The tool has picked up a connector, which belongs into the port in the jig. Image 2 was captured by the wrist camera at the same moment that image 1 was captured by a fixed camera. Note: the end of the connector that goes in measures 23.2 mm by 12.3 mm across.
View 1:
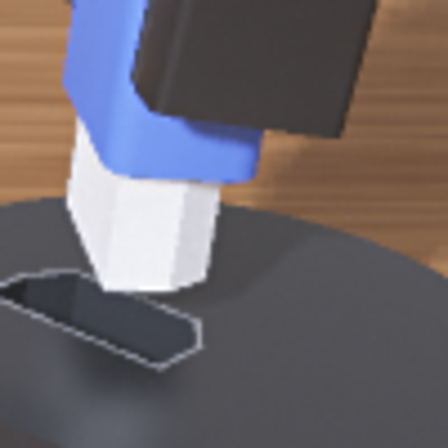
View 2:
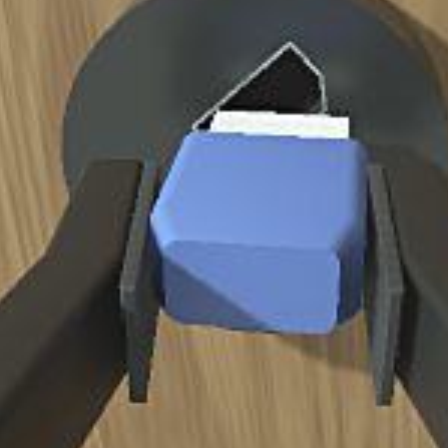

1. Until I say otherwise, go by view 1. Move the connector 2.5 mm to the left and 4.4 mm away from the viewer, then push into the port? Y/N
No. That move goes the wrong way. Twist the connector 44° anticlockwise, as seen from its back end. Shift the connector 2.5 mm to the left and 4.4 mm toward the viewer. Then push it straight in.
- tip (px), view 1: (136, 248)
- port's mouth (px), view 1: (104, 313)
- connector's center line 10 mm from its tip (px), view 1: (149, 168)
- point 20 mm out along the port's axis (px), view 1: (129, 152)
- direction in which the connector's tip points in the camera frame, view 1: [-0.08, 0.88, 0.47]
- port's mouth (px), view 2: (266, 112)
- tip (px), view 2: (282, 145)
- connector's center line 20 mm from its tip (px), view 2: (271, 195)
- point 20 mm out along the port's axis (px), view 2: (253, 157)
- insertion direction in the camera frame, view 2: [0.09, -0.40, 0.91]
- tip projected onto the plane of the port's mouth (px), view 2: (285, 131)
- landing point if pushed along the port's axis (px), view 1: (128, 300)
